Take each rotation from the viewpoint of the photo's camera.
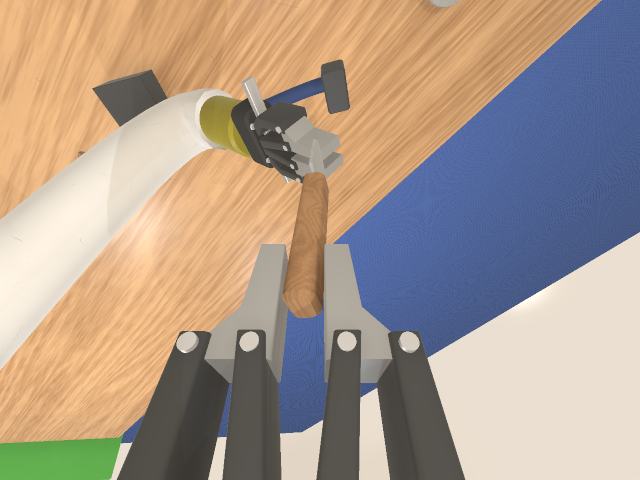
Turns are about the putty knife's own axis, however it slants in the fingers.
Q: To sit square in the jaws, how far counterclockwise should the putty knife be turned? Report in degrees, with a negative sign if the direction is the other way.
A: -13.8
